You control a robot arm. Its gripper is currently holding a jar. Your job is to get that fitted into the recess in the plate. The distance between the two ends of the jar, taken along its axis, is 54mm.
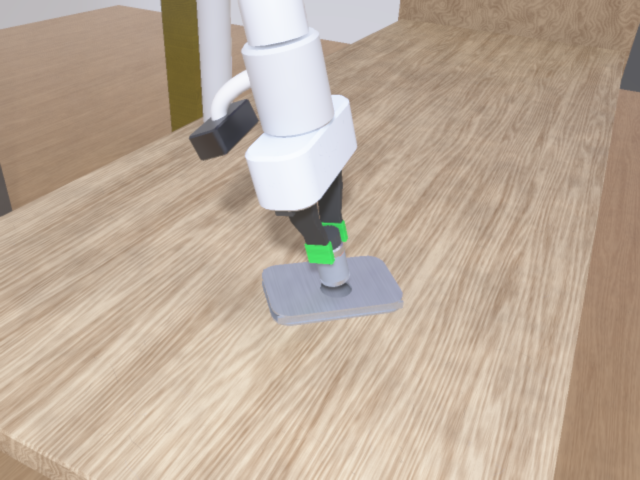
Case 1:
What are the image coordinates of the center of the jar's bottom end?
[335, 278]
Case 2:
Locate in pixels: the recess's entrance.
[335, 287]
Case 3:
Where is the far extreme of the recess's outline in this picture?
[336, 278]
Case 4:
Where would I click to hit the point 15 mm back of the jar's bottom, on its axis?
[332, 266]
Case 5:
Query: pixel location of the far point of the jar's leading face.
[336, 271]
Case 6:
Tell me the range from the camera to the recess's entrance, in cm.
57.8 cm
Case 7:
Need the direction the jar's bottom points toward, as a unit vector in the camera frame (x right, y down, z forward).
[0.20, 0.82, 0.53]
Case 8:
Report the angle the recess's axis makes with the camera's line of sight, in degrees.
54°
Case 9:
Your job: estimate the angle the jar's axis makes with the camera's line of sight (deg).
54°
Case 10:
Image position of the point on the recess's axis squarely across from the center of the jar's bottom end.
[336, 279]
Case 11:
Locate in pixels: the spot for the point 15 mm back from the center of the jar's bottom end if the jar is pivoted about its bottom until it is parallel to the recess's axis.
[336, 266]
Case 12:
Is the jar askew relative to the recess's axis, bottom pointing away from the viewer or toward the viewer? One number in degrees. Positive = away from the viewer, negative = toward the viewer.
2
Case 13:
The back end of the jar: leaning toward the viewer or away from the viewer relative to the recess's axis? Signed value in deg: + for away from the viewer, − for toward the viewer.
-2
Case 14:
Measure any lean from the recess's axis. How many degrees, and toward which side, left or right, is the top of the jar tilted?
14 degrees, left
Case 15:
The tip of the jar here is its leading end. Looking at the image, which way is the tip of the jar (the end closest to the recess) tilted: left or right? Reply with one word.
right
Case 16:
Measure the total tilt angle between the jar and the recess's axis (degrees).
14°
